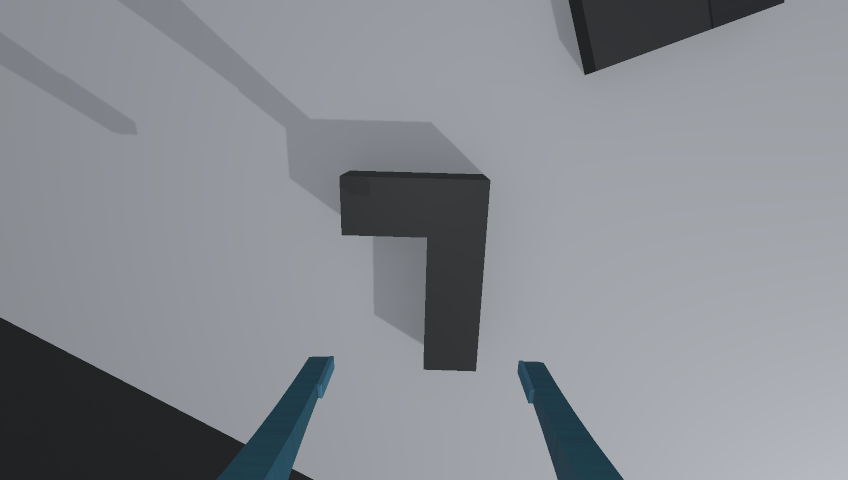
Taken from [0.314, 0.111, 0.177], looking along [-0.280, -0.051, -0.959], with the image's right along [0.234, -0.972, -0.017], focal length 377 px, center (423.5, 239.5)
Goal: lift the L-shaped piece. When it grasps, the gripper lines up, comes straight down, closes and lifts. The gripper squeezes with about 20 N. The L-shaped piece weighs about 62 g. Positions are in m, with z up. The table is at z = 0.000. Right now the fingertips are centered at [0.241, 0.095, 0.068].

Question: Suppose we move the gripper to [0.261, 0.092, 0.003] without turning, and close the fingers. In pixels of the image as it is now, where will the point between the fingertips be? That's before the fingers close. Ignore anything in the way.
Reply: [442, 248]

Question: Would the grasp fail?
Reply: No
